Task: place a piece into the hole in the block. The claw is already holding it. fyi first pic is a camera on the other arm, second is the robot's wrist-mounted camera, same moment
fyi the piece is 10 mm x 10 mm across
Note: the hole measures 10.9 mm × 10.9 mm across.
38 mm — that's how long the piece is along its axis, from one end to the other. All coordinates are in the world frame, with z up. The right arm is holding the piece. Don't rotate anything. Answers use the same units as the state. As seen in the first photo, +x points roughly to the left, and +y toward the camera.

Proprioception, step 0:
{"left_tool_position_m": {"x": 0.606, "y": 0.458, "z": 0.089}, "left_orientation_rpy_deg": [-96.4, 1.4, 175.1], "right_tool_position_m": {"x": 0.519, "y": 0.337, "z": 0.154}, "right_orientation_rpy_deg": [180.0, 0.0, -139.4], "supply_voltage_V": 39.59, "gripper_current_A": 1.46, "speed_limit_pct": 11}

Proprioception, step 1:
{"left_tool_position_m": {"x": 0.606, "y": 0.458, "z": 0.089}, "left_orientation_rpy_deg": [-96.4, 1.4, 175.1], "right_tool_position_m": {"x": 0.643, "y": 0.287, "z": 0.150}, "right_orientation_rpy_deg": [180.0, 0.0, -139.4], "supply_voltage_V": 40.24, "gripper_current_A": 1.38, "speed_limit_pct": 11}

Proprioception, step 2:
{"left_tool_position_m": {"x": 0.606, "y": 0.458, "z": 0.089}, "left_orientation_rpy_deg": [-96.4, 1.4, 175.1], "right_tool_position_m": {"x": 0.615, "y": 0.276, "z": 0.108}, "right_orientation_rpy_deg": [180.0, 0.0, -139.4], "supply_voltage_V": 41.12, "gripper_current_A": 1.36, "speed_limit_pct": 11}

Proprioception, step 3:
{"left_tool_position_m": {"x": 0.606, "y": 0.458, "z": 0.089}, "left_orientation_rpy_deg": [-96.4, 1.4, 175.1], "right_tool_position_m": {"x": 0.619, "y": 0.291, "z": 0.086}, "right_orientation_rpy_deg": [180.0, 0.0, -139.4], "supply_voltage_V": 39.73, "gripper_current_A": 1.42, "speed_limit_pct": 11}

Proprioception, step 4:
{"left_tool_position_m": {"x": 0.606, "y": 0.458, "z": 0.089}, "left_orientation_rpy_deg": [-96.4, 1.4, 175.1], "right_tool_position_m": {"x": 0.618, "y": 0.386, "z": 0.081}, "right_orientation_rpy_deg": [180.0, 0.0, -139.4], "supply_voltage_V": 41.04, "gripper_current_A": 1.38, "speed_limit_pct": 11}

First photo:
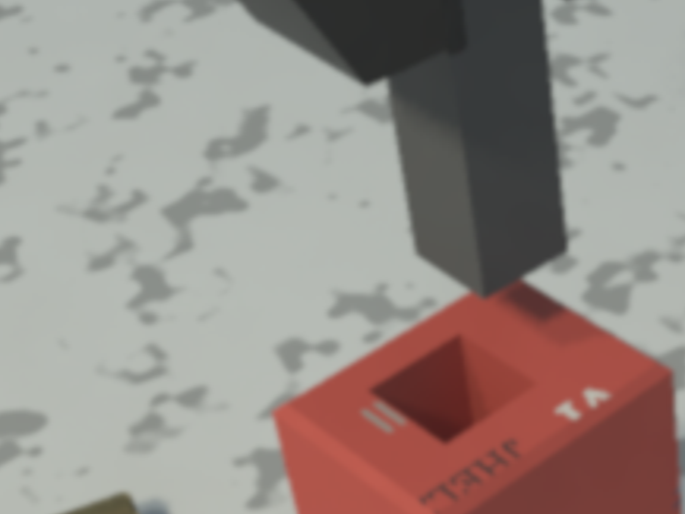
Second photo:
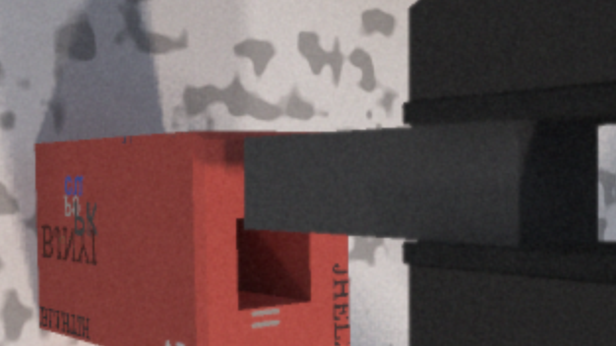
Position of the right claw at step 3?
{"x": 0.619, "y": 0.291, "z": 0.086}

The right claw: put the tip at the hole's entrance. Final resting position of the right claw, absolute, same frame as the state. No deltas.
{"x": 0.622, "y": 0.396, "z": 0.073}

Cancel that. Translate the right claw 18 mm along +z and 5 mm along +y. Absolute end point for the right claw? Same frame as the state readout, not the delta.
{"x": 0.618, "y": 0.391, "z": 0.099}
